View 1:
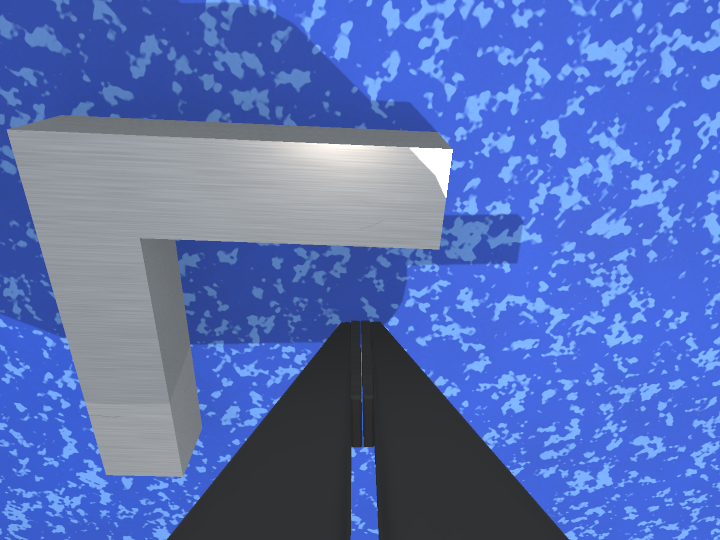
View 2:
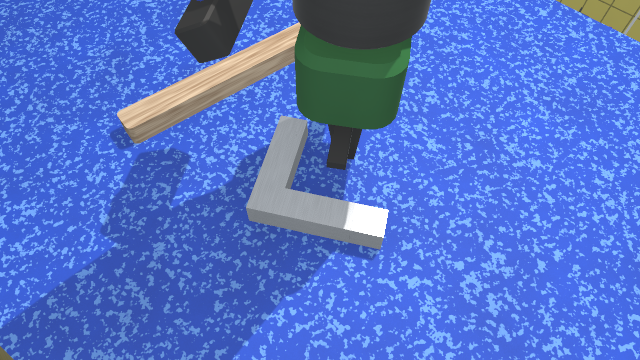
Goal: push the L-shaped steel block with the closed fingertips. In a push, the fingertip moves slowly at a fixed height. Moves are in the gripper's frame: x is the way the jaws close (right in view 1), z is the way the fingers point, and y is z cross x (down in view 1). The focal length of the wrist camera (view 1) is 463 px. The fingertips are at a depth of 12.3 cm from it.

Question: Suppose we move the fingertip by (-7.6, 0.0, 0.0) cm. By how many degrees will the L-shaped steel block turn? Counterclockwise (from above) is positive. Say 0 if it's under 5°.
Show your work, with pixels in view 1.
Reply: The push goes from (361, 342) to (74, 347).
In view 1, it goes mostly left.
The center of mass is at (190, 266). Projected to the push's height, it's at (194, 261).
The push's line passes below the center of mass.
Pushing left, below the center of mass, turns it clockwise.
Answer: -29

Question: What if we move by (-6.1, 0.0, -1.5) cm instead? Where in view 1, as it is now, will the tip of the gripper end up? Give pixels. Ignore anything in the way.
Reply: (102, 385)
